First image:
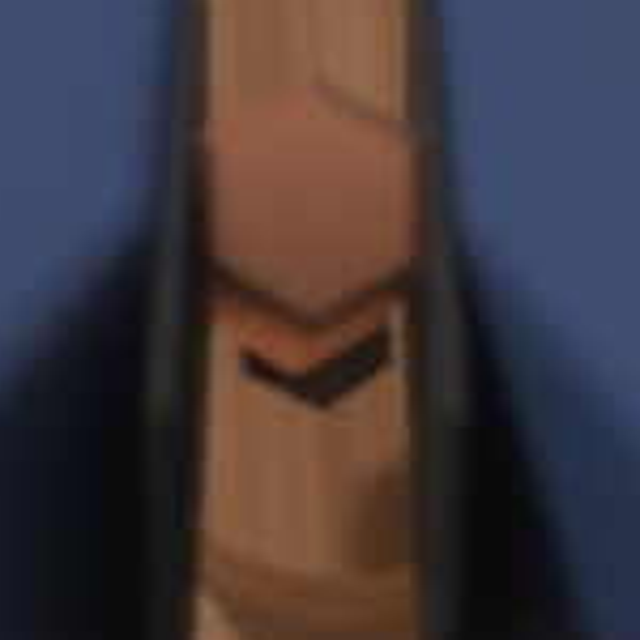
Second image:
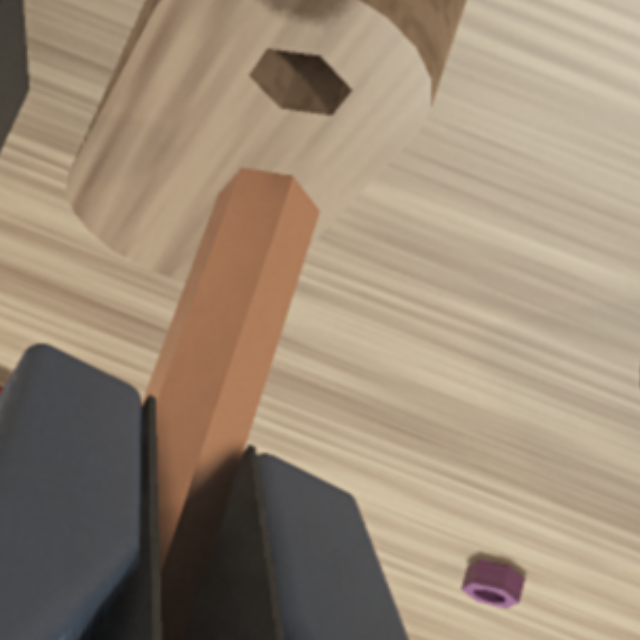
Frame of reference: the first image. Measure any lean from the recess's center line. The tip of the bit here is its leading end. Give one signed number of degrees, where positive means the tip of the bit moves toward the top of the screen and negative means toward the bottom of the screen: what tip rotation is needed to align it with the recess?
-8

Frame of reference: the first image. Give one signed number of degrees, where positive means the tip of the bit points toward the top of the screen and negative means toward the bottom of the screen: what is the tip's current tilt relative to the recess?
8

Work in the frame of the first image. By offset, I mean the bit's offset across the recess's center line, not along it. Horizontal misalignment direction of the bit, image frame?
left

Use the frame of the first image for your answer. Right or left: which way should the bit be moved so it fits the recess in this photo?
right

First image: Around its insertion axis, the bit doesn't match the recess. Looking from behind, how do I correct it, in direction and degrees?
Counter-clockwise by 5°
